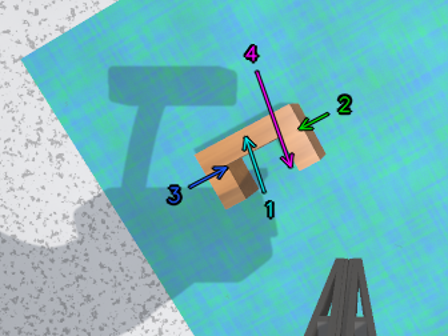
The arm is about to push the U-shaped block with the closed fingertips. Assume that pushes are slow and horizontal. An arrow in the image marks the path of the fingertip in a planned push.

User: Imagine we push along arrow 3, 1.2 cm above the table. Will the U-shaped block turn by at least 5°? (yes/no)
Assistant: no
